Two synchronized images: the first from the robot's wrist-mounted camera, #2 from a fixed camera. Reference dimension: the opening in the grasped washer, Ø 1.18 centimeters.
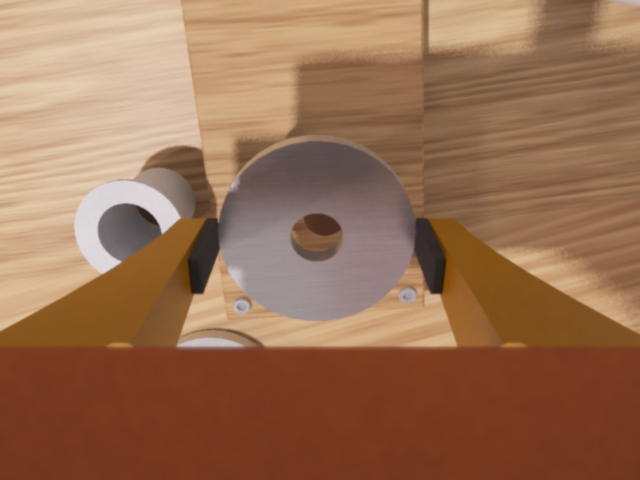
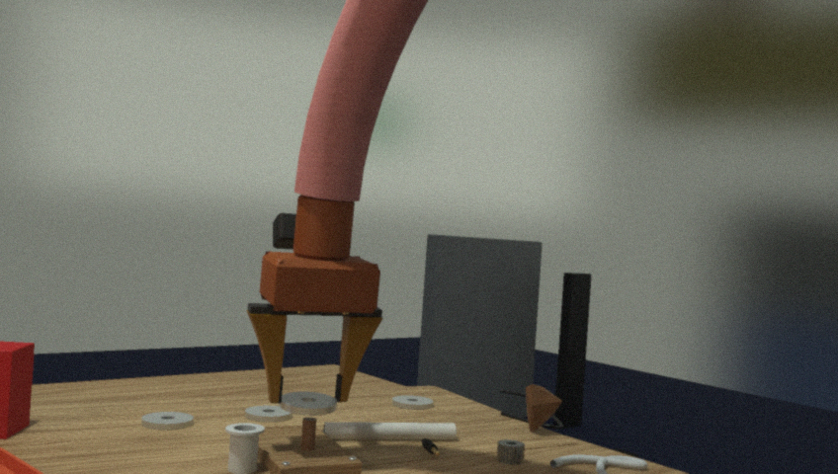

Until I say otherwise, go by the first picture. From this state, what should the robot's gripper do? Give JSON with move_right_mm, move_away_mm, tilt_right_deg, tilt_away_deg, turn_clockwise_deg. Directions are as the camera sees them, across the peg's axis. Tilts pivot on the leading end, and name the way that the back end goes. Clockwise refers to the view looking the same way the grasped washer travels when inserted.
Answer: {"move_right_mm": 2.0, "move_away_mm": 0.0, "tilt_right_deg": 0, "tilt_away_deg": -4, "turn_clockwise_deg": 0}
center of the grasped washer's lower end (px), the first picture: [316, 228]
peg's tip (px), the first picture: [324, 215]
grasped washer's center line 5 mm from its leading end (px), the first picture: [316, 237]
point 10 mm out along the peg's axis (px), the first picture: [325, 228]
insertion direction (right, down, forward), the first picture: [0.00, -0.35, 0.94]
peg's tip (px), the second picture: [309, 418]
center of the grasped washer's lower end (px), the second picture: [308, 406]
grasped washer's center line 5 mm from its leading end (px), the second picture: [308, 400]
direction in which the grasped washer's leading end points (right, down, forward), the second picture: [-0.10, 0.99, 0.07]
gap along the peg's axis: 9.6 mm
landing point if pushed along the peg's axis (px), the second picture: [307, 419]
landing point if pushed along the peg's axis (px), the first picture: [316, 215]
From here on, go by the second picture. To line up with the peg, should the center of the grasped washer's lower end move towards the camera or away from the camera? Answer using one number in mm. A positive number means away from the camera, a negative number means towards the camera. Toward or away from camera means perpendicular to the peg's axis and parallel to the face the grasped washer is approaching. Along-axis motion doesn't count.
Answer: 0.5
